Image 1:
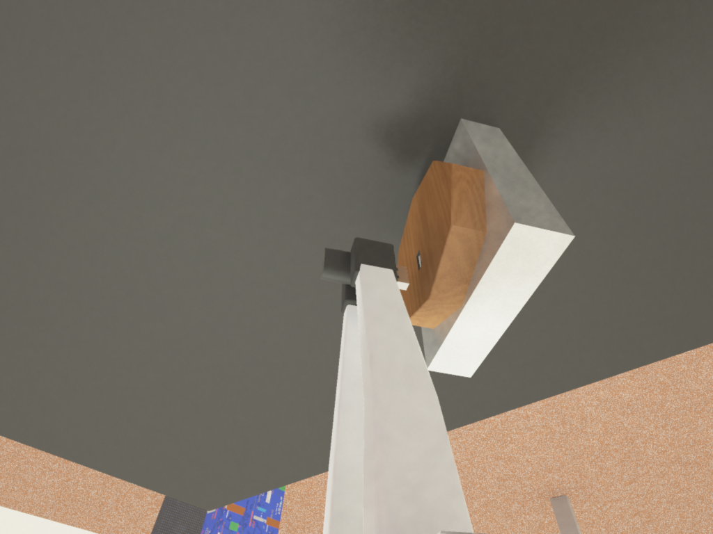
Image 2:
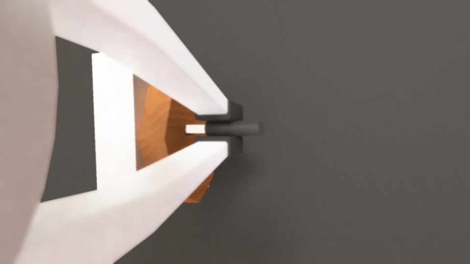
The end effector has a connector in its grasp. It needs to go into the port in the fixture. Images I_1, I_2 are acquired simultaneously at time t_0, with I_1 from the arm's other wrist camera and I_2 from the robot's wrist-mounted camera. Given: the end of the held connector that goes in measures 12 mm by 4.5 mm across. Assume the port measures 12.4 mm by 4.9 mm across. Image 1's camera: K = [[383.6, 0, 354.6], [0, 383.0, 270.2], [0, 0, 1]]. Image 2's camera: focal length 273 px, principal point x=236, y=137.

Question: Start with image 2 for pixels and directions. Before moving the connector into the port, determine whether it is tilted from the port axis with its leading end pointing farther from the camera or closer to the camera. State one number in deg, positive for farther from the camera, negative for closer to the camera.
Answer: 3
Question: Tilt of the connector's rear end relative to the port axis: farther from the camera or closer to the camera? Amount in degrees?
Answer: 3 deg closer
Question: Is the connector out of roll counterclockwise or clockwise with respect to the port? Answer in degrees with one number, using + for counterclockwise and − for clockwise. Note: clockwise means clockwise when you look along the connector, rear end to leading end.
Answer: -1
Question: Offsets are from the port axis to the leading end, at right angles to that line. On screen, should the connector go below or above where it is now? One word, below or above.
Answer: below
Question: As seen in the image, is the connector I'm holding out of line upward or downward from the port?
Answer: upward
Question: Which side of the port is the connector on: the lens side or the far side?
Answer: the lens side
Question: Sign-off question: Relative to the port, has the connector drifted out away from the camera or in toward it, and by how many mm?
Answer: In toward the camera, 15.4 mm
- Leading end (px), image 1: x=406, y=278
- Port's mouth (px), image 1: x=418, y=260
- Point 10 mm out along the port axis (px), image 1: x=400, y=256
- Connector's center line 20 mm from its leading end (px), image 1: x=366, y=271
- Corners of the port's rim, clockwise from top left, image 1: x=419, y=249, x=421, y=264, x=418, y=271, x=416, y=256
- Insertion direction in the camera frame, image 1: [0.97, 0.19, 0.12]
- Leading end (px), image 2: x=190, y=129
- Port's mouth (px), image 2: x=189, y=131
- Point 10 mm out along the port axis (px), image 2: x=204, y=130
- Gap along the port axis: 7.4 mm
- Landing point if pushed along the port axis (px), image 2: x=178, y=129
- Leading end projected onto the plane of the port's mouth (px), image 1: x=421, y=281
